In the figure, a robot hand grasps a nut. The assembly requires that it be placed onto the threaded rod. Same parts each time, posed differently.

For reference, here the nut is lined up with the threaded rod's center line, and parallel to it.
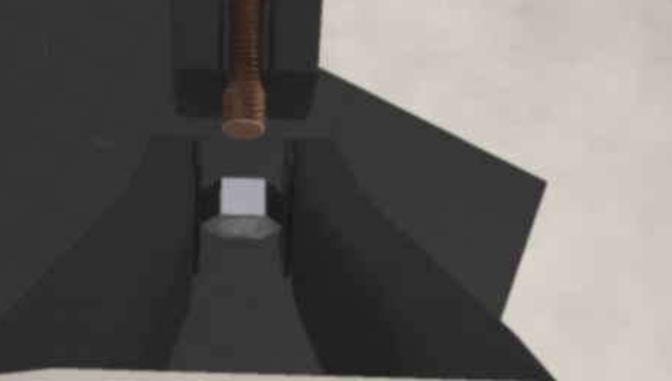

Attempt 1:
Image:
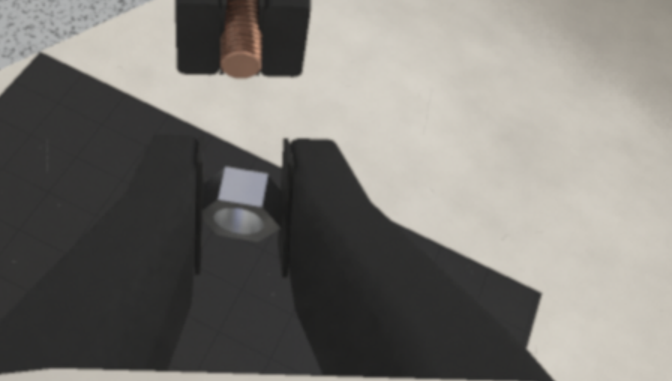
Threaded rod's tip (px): (241,66)
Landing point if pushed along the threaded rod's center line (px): (246,72)
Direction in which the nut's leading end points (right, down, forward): [0.19, -0.85, 0.49]

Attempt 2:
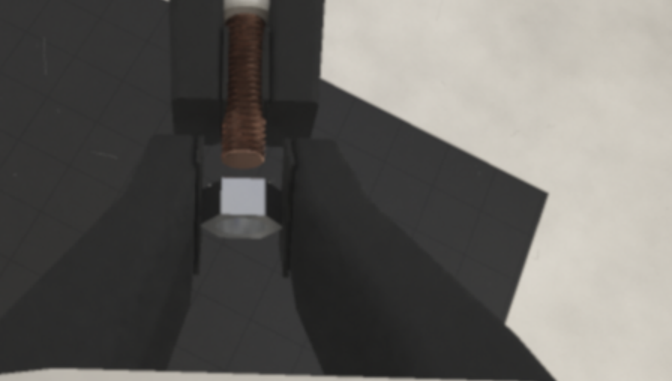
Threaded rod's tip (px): (242,161)
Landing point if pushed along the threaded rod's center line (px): (242,161)
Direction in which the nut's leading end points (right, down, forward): [0.03, -0.94, 0.34]

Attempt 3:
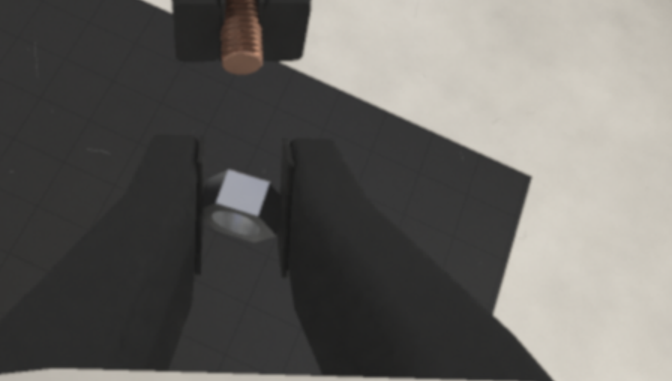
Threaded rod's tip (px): (242,64)
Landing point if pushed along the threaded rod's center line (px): (243,59)
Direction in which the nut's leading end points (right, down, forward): [0.32, -0.87, 0.37]

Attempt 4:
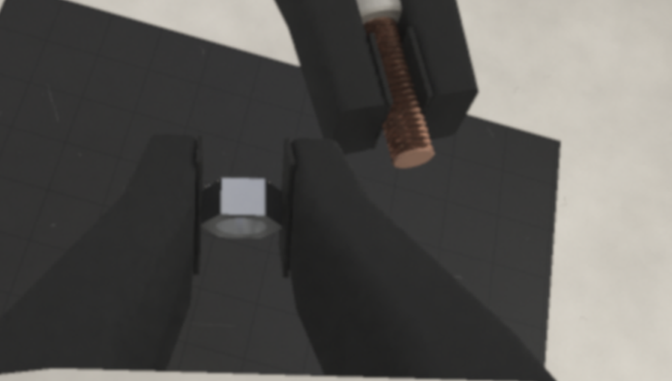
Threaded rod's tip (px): (413,159)
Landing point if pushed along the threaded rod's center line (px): (240,182)
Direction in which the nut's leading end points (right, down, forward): [0.03, -0.94, 0.34]

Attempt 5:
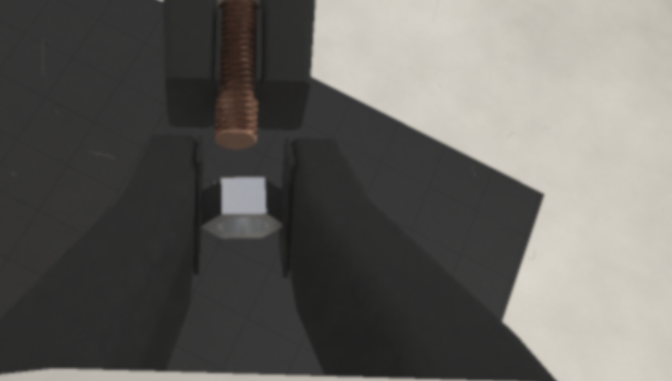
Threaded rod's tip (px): (235,140)
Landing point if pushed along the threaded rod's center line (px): (242,140)
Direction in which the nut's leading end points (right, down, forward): [-0.02, -0.93, 0.36]

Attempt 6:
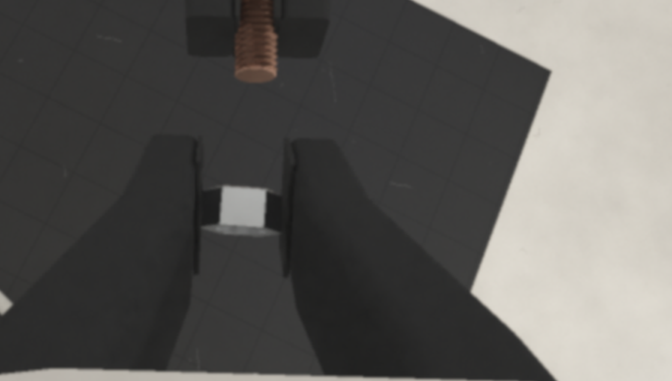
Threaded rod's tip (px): (255,76)
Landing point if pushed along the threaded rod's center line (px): (244,71)
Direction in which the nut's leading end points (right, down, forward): [0.08, -0.98, 0.16]

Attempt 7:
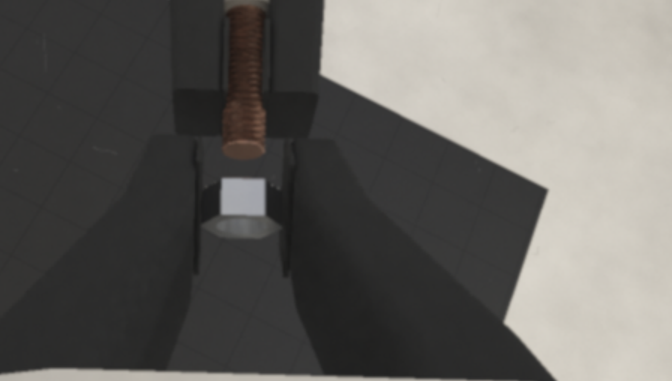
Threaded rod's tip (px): (243,151)
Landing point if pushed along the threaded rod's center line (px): (242,151)
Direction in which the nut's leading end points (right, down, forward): [0.03, -0.94, 0.34]
